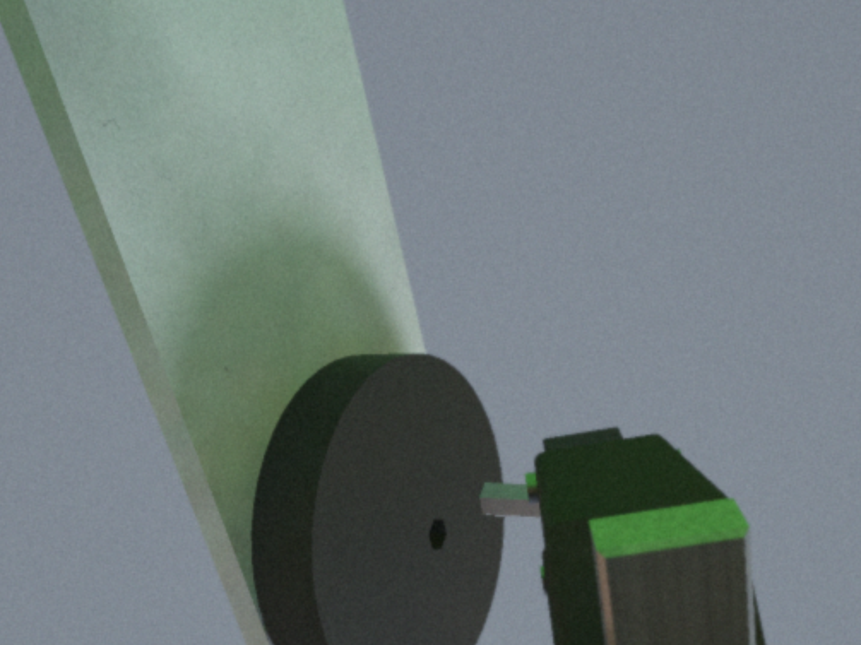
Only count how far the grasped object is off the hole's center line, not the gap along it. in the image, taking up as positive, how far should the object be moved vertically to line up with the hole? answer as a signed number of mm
-8.4 mm
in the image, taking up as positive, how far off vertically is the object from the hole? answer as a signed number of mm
+8.4 mm
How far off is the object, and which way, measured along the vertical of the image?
8.4 mm toward the top
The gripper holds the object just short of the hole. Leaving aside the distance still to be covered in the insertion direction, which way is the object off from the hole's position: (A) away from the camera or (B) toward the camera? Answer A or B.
B
